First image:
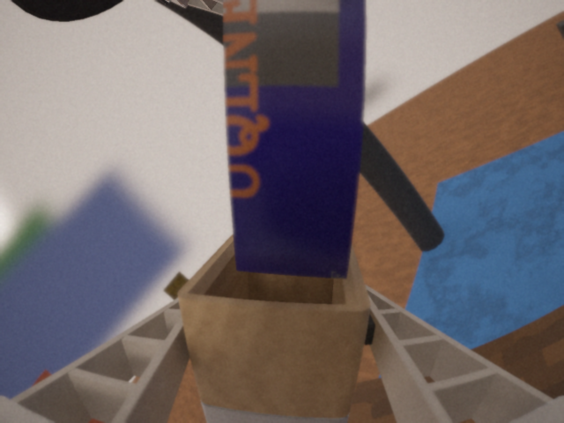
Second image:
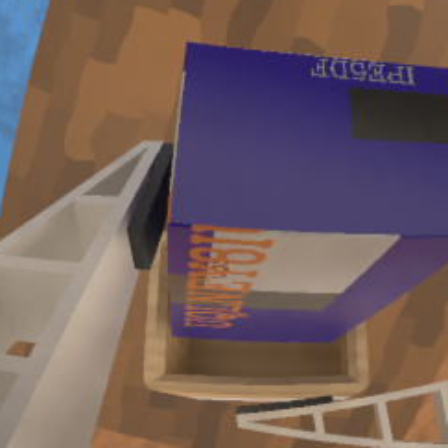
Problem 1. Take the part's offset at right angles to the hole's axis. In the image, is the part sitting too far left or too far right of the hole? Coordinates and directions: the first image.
Right
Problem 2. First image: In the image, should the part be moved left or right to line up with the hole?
Left
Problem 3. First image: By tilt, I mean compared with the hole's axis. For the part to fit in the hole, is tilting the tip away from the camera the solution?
No
